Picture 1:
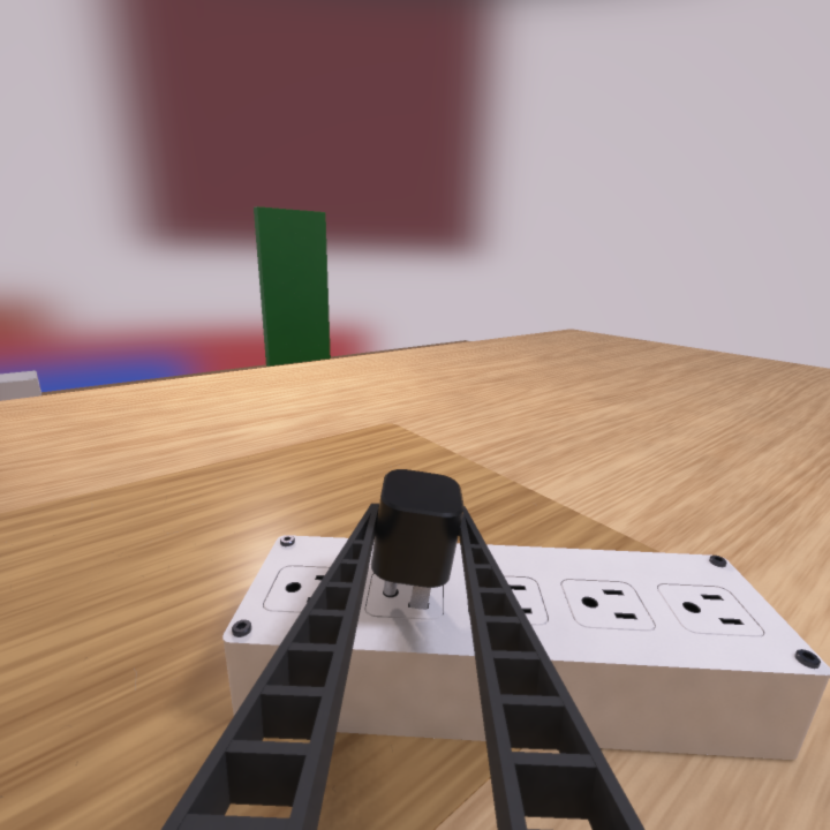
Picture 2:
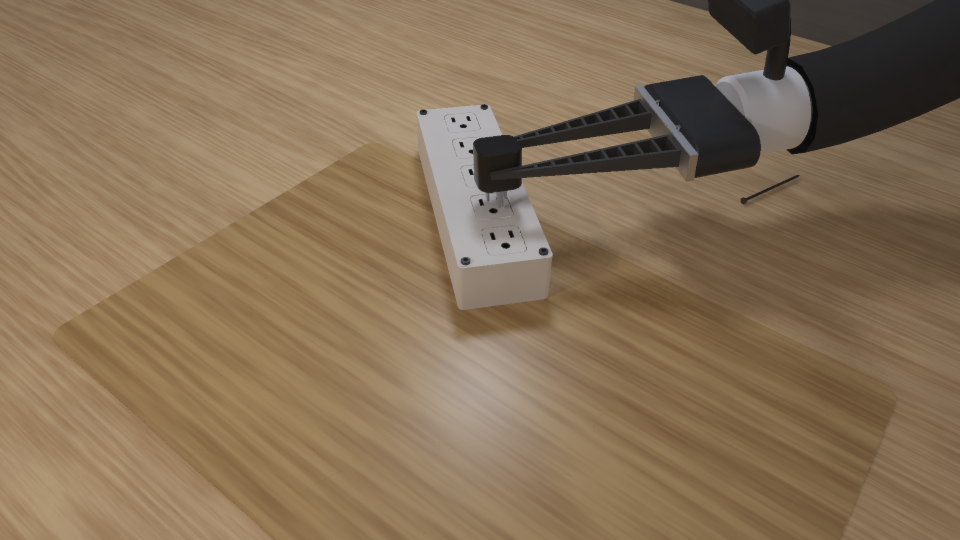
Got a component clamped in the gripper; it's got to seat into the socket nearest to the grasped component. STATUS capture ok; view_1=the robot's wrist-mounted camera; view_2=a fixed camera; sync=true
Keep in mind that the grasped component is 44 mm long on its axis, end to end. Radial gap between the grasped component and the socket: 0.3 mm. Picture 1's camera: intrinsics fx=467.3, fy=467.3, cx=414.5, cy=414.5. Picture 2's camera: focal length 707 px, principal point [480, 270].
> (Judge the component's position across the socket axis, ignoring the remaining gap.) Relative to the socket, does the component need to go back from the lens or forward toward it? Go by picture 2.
Forward toward the lens, 0.9 mm.
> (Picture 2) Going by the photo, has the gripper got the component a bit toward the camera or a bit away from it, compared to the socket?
A bit away from the camera, 0.9 mm.
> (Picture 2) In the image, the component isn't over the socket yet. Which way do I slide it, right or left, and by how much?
Left, 4.4 mm
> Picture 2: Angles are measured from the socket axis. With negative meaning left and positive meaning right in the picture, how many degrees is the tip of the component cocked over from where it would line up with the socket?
3°
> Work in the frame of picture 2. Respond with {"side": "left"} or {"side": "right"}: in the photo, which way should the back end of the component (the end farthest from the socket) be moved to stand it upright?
{"side": "right"}
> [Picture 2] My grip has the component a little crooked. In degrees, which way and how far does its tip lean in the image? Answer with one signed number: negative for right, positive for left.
-3°
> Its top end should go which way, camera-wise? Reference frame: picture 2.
Toward the camera.
